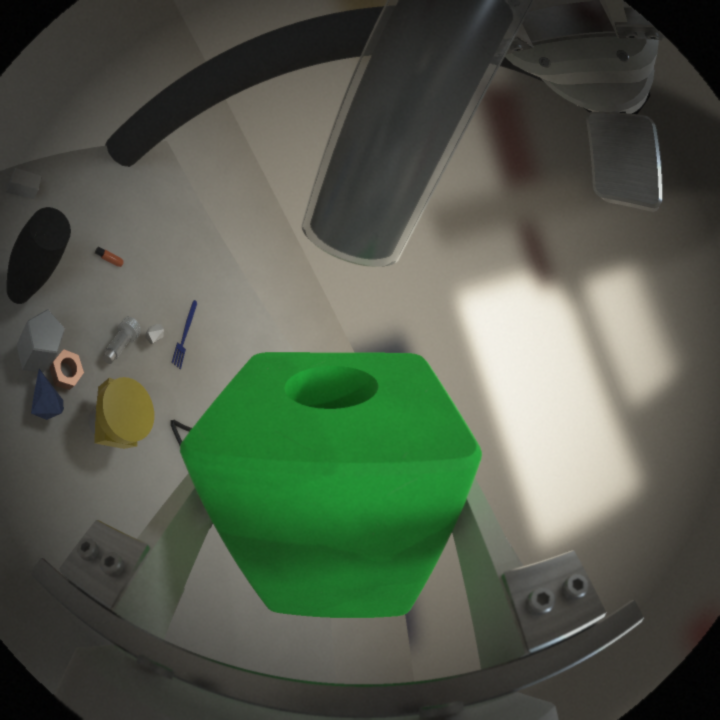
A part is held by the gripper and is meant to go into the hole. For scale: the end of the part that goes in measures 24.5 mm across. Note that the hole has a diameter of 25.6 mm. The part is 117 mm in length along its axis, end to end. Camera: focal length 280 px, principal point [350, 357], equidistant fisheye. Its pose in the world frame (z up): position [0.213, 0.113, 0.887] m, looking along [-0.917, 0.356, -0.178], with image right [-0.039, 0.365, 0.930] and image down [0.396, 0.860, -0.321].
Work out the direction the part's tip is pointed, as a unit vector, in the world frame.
[-0.40, 0.67, -0.63]
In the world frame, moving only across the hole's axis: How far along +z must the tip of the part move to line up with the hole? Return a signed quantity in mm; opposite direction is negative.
-4.6
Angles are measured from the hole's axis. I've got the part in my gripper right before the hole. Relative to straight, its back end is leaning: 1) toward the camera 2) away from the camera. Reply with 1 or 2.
1
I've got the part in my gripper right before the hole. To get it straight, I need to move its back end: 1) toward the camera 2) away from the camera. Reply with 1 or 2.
2
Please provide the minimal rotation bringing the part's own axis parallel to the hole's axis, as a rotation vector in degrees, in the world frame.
[20, -10, -24]
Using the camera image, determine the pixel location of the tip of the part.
[350, 240]
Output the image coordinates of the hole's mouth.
[331, 384]
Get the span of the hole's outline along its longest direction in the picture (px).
94 px
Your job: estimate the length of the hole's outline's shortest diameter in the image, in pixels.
43 px
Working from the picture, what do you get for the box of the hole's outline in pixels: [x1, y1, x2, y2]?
[284, 366, 378, 408]
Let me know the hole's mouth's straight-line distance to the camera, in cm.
7.6 cm
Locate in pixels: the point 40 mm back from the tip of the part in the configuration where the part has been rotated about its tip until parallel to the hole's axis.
[351, 96]
